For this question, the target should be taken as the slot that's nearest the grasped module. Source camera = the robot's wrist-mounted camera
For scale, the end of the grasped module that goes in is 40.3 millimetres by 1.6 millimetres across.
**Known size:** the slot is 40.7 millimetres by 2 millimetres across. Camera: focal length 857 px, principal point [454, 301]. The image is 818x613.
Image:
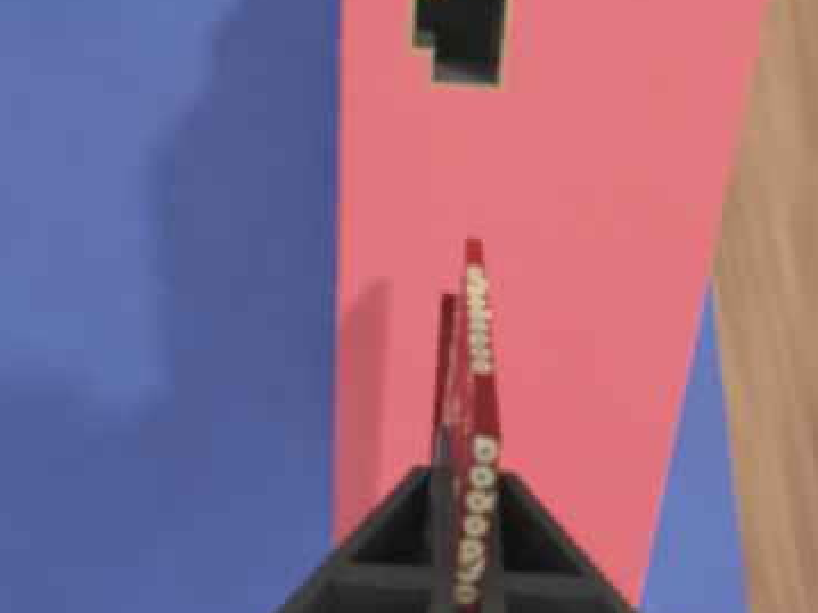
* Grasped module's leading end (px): [452, 414]
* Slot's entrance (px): [438, 439]
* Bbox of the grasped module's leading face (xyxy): [427, 238, 481, 558]
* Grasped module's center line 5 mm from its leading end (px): [452, 443]
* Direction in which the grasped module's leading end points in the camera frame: [-0.01, -0.45, 0.89]
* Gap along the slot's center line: 14.2 mm
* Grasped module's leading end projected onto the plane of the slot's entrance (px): [449, 350]
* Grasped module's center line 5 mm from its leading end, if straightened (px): [453, 441]
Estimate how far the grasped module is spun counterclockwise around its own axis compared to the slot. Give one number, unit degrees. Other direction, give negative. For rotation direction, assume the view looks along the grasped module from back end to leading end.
-2
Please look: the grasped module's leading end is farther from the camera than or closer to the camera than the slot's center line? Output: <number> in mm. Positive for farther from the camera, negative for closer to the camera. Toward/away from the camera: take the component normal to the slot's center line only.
-12.7
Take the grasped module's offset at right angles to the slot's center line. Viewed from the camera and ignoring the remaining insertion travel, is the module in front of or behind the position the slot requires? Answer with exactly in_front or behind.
in_front
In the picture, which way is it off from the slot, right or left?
right
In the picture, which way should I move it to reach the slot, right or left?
left
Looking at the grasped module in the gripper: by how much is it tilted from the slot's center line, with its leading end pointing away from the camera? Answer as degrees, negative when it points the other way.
-2
